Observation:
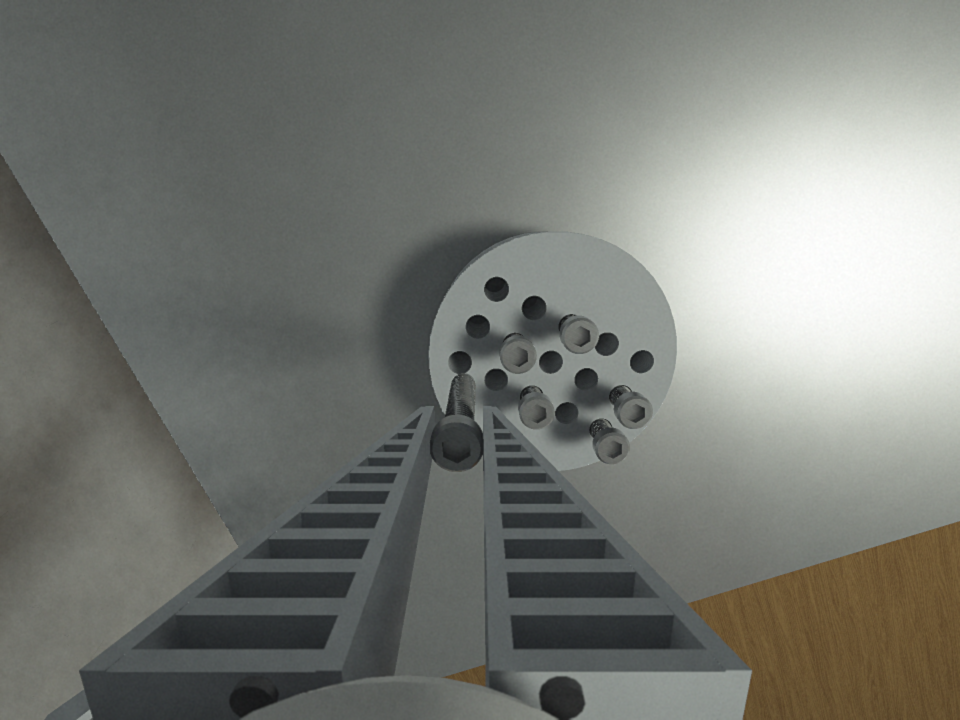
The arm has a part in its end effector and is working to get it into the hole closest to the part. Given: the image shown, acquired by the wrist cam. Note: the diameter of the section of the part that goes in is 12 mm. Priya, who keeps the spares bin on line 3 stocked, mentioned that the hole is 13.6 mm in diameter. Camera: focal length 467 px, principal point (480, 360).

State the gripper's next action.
Move the part 3.3 mm left. Then guide it straight in.
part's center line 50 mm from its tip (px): (458, 426)
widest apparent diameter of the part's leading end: 24 px
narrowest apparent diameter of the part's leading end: 23 px
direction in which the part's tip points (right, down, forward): [0.00, -0.26, 0.96]
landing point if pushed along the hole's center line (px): (465, 362)
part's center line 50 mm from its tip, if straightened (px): (458, 426)
